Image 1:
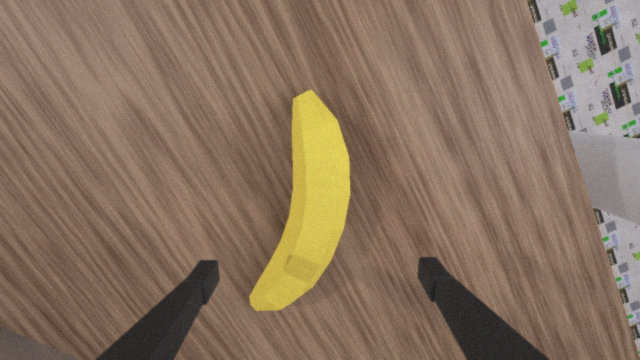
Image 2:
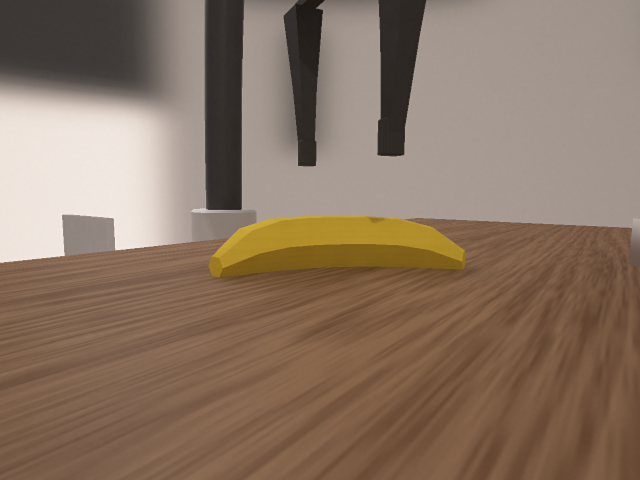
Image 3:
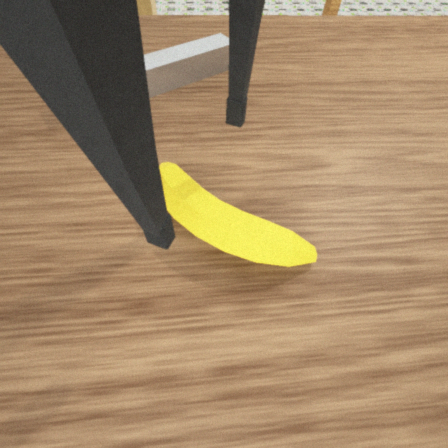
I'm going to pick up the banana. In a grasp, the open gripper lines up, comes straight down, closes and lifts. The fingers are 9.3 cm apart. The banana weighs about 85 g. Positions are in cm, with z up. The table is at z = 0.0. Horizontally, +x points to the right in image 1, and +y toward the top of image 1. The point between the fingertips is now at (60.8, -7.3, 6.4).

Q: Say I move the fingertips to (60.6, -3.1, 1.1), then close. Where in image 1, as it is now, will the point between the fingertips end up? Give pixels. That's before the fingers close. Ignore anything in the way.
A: (316, 159)

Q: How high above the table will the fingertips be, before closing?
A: 1.1 cm

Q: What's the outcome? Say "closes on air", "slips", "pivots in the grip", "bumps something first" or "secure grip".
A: secure grip

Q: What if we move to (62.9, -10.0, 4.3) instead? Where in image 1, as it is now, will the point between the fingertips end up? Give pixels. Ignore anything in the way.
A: (357, 293)

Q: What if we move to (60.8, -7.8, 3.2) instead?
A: (318, 248)

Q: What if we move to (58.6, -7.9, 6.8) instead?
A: (271, 285)

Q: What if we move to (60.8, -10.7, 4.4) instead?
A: (318, 305)

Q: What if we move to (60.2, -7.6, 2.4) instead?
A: (308, 238)

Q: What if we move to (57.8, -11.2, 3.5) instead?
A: (268, 302)

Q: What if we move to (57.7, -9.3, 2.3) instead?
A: (267, 264)
